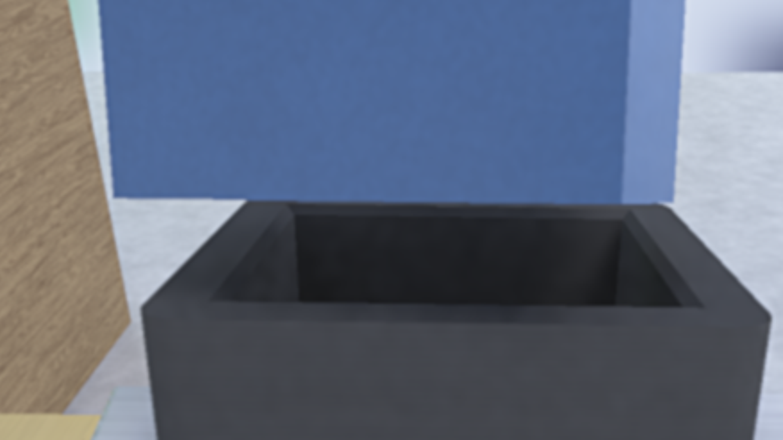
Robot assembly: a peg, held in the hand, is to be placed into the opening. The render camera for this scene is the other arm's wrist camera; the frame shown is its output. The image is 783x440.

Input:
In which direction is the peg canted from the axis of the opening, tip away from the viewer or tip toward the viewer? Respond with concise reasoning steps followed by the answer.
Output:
If it were straight, the peg would be seen about 79° from end-on
It's seen about 90° from end-on
Its rear end leans 90 - 79 = 11° away from the viewer, so its tip points toward the viewer
Answer: toward
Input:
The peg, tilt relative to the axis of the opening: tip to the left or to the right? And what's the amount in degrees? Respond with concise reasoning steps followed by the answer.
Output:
Tip at (433, 201)
10 mm back along its center line: (433, 78)
If it were straight, that would be at (433, 78)
The difference has a component of 0.4 px to the left
At about 11.95 px/mm, that's 0.4 / 11.95 = 0.0 mm
Its rear end leans asin(0.0 / 10) = 0° that way
Answer: 0°
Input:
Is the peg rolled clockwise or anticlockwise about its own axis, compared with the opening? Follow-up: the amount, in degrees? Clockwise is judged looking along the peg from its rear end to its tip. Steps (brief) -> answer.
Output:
Across its tip, its midline runs from (237, 199) to (653, 203)
Matched to the opening, that would run from (215, 199) to (650, 203)
So it's rolled about 17° clockwise
Answer: 17° clockwise
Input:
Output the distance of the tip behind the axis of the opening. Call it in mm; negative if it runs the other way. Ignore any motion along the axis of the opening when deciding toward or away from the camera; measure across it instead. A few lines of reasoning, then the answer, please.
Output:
Tip at (433, 201), opening at (458, 246)
Gap along the axis ≈ 6.3 mm
Pushed straight in, it lands at (433, 272)
Its miss has a component of 26.3 px toward the viewer
Scale that way ≈ 2.6 px/mm
Offset = 26.3 / 2.6 = 10.1 mm
Answer: -10.1
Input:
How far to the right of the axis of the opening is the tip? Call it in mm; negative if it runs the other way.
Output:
-2.3
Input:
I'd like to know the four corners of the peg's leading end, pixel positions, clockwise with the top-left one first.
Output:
(112, 198), (322, 199), (673, 202), (621, 204)
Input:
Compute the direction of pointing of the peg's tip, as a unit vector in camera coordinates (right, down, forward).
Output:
[-0.01, 0.97, 0.25]
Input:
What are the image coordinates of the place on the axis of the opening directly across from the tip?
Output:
(458, 181)
